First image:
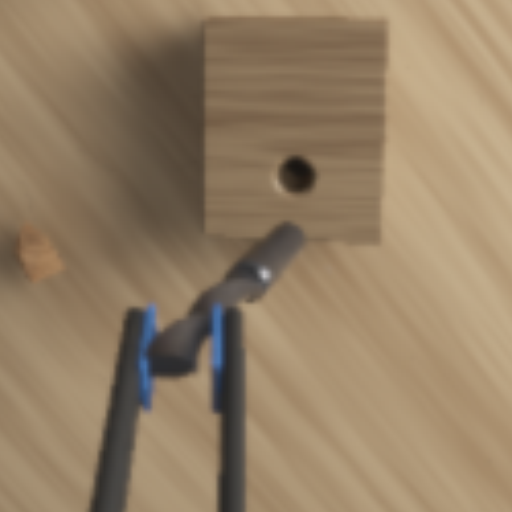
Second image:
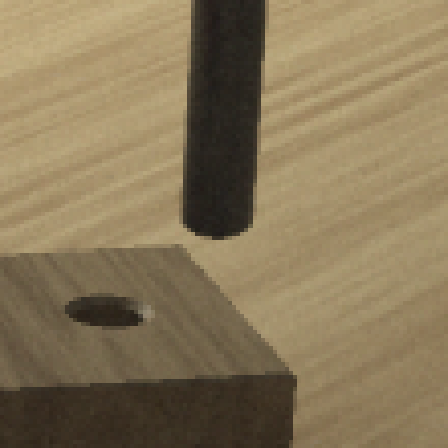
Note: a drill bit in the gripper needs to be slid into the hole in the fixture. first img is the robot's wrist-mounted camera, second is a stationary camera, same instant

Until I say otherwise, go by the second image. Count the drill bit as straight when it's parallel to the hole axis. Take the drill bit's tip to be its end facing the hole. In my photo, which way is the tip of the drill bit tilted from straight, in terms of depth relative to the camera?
Away from the camera
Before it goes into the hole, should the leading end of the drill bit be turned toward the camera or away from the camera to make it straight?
toward
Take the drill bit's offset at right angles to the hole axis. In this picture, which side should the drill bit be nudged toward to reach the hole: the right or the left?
It should be nudged toward the left.
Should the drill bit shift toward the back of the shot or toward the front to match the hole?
Toward the front
